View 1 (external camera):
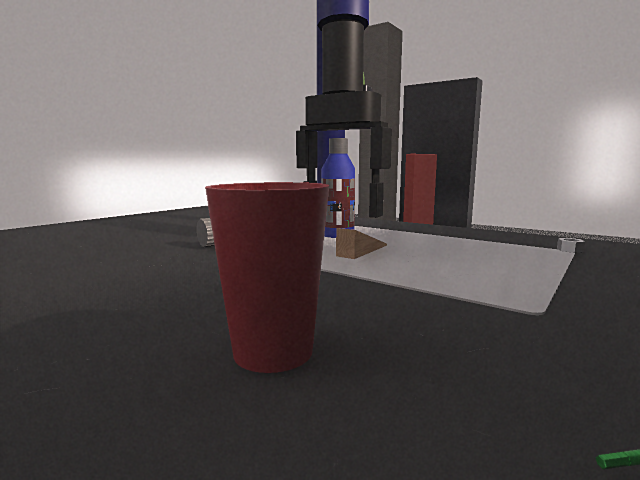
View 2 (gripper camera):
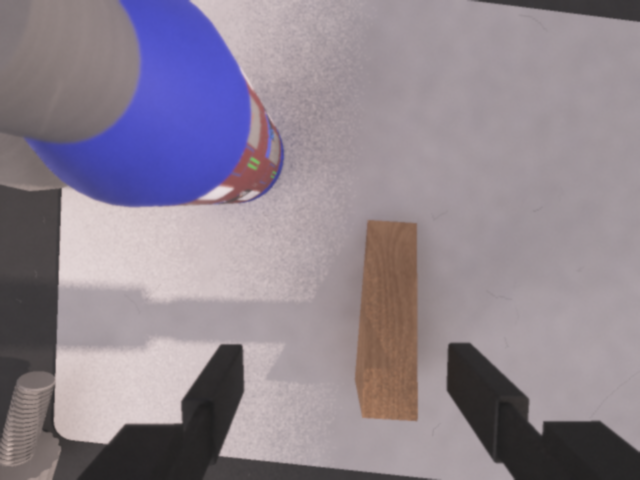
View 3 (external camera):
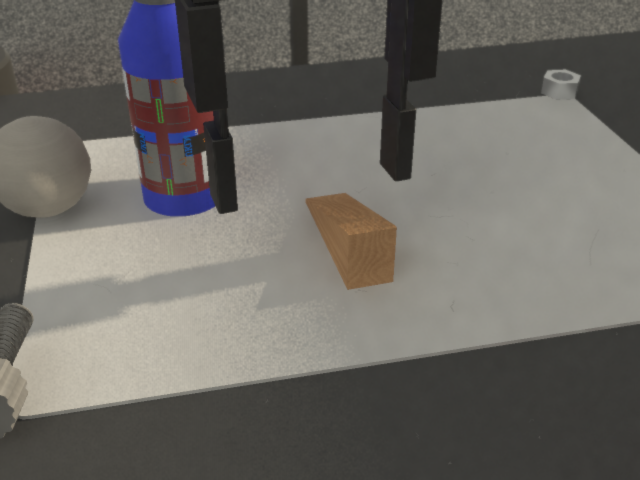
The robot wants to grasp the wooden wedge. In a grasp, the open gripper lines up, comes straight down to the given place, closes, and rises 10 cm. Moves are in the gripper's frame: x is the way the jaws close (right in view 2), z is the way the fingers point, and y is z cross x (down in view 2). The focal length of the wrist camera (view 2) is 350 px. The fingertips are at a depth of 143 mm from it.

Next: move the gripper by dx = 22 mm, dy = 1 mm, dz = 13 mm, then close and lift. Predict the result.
The fingers miss it, and close on air.

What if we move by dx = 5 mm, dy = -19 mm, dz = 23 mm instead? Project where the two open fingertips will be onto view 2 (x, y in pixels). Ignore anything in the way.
(264, 306) and (440, 305)

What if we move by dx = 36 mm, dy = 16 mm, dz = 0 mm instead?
(331, 405) and (531, 404)

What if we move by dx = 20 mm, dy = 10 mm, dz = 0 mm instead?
(292, 391) and (493, 389)
